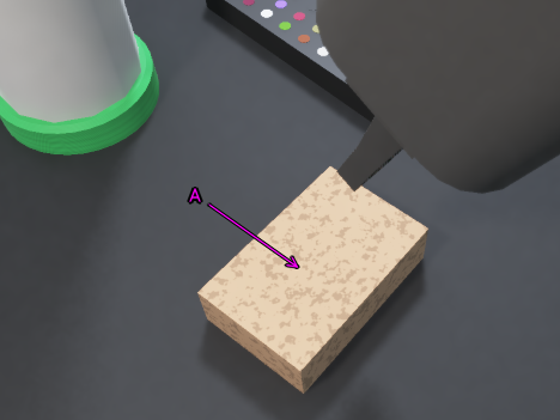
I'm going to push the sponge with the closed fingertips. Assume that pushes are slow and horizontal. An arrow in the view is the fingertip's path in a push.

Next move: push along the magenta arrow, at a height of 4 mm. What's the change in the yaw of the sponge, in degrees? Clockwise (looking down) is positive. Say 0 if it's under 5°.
0
